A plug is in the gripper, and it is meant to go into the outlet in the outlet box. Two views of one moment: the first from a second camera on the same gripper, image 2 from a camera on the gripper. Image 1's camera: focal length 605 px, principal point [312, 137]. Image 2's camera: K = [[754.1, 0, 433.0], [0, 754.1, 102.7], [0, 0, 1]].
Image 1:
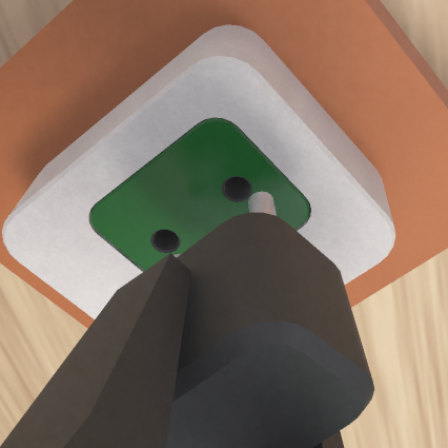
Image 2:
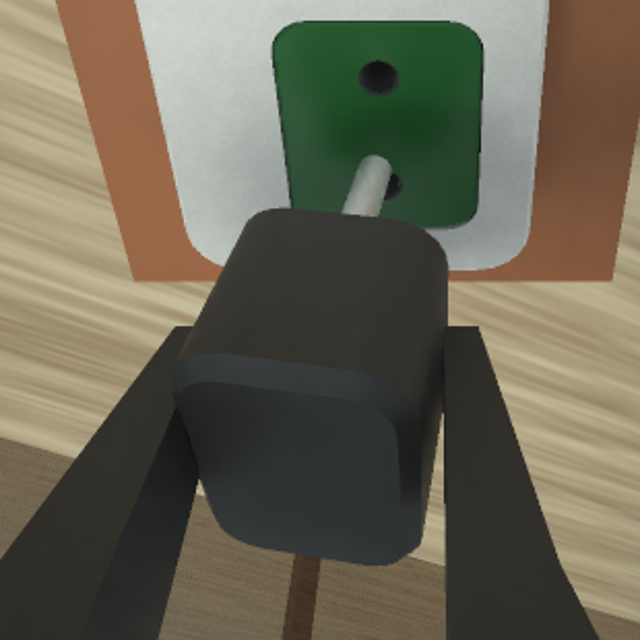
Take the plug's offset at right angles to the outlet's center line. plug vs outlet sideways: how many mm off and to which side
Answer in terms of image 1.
4 mm, right

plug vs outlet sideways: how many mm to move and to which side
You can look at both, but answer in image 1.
4 mm, left

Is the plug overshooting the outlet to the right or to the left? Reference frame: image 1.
right

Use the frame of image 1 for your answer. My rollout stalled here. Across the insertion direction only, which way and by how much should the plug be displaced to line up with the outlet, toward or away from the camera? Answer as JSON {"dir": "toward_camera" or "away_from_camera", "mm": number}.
{"dir": "away_from_camera", "mm": 5}

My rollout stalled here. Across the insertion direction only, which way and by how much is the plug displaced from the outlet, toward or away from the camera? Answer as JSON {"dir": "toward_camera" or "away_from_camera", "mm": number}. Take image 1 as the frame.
{"dir": "toward_camera", "mm": 5}

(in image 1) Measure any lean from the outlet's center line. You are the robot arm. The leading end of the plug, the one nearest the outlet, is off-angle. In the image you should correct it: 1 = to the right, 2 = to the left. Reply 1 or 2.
1

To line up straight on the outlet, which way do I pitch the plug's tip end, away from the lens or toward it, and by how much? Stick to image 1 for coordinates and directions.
Away from the lens, 3°

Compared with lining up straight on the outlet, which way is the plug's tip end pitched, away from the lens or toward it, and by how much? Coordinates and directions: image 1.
Toward the lens, 3°
